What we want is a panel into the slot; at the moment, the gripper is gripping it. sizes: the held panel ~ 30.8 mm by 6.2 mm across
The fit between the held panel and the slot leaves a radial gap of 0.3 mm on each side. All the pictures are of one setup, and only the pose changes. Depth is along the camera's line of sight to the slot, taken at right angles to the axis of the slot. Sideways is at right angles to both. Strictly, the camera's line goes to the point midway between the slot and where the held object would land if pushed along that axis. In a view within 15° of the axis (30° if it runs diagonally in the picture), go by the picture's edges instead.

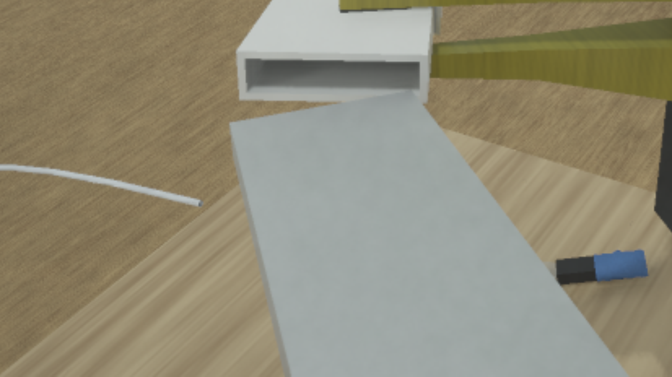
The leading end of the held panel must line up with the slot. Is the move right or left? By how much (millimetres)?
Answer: Left, 1 mm
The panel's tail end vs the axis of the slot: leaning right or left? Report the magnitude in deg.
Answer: Right, 21°
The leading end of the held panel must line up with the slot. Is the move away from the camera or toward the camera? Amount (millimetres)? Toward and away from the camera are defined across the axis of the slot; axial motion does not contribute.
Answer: Toward, 3 mm
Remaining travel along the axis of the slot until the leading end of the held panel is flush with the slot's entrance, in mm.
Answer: 10 mm

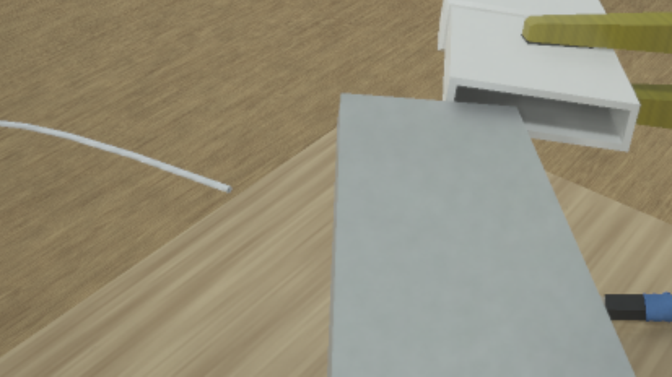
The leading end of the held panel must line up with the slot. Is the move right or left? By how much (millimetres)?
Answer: Right, 20 mm
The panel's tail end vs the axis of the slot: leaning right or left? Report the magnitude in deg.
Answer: Right, 7°
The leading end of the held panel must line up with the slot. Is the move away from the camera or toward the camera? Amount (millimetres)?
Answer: Away, 2 mm
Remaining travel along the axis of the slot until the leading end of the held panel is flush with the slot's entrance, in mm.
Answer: 2 mm

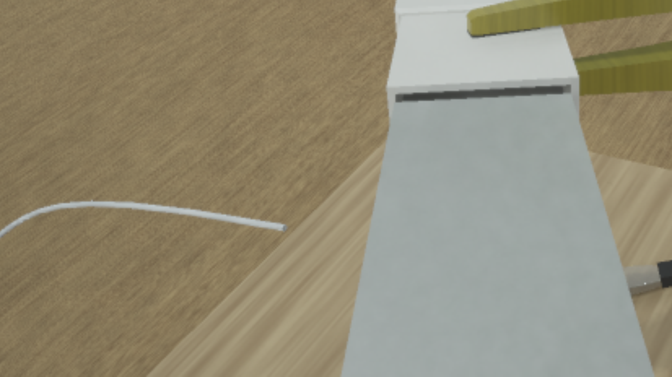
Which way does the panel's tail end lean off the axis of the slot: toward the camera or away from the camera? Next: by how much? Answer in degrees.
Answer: 0°
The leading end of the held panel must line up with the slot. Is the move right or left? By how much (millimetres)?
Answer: 0 mm
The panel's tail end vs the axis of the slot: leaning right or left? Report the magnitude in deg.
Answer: 0°
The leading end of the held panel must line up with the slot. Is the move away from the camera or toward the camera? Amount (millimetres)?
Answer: 0 mm
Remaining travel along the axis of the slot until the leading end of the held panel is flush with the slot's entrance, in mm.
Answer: 3 mm

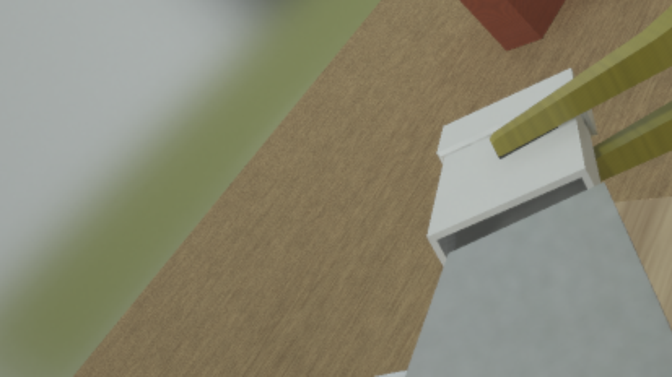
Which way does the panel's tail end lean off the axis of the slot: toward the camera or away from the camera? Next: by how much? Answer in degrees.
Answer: Toward, 15°
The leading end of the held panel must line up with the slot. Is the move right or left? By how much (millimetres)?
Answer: Left, 3 mm
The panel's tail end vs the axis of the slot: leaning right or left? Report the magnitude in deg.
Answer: Left, 1°
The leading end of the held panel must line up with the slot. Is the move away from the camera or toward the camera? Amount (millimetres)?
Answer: Away, 4 mm
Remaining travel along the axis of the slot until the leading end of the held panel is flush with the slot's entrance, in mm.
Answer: 11 mm

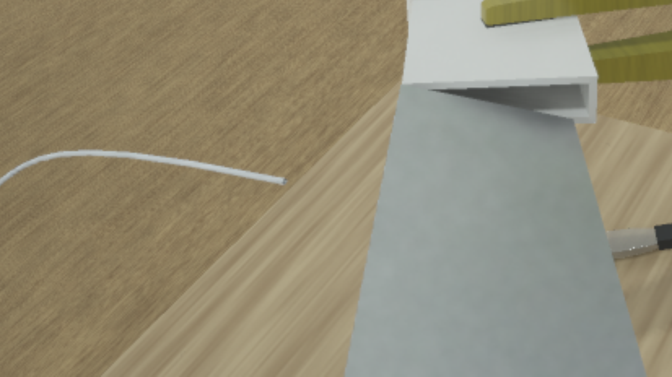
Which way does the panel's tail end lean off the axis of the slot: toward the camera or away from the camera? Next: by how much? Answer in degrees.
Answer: Toward, 5°
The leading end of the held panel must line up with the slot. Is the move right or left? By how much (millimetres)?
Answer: Right, 3 mm
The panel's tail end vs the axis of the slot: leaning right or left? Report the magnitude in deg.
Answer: 0°
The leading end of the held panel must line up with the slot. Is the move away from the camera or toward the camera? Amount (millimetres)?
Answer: Toward, 1 mm
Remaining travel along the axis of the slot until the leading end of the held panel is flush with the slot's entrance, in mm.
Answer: 2 mm

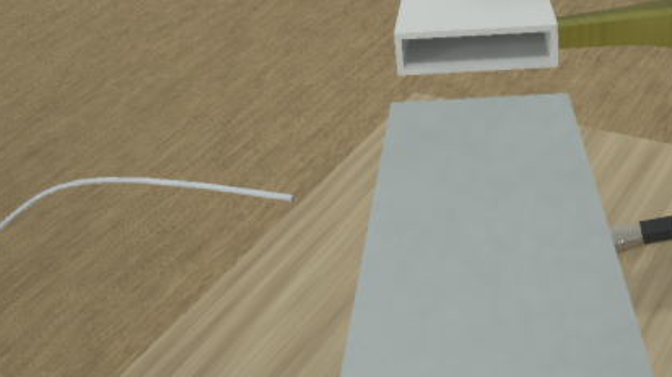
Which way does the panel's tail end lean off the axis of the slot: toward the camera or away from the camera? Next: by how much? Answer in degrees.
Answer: 0°
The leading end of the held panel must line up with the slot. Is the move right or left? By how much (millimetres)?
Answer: 0 mm
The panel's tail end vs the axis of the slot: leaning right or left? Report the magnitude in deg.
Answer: 0°
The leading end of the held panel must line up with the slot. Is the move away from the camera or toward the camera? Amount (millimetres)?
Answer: 0 mm
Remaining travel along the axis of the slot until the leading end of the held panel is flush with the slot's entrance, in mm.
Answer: 29 mm

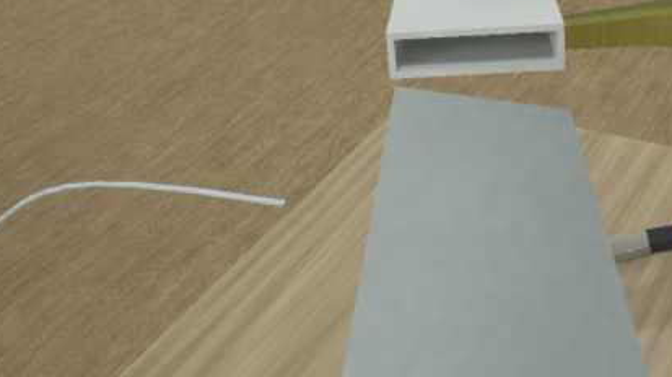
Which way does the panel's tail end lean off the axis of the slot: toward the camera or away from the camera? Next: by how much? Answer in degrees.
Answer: 0°
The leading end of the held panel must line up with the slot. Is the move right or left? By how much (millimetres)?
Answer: 0 mm
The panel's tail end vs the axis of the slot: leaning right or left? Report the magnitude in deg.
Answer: 0°
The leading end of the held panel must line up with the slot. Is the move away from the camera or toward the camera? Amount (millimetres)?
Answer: Toward, 5 mm
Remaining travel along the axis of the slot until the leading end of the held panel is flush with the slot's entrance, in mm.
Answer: 16 mm
